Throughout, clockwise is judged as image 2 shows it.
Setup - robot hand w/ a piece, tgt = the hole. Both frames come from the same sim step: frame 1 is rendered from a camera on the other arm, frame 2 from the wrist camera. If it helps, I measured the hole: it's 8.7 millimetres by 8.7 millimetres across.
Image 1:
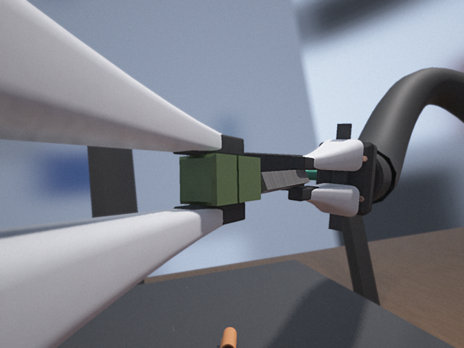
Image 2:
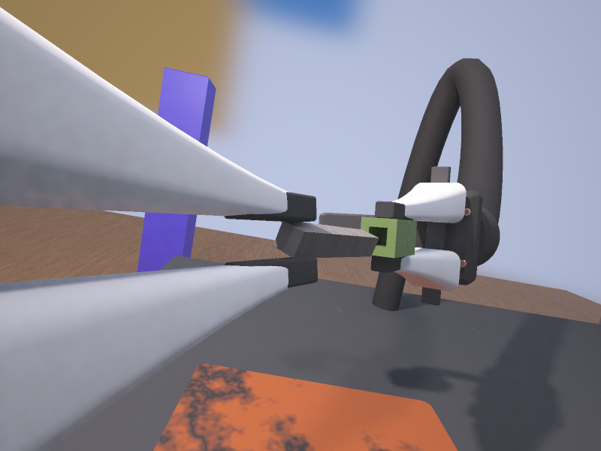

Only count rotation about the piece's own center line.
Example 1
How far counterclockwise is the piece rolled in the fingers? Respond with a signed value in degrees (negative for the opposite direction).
-26

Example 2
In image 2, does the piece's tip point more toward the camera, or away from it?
away

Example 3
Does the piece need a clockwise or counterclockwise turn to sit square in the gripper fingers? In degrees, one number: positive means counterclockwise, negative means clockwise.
+26
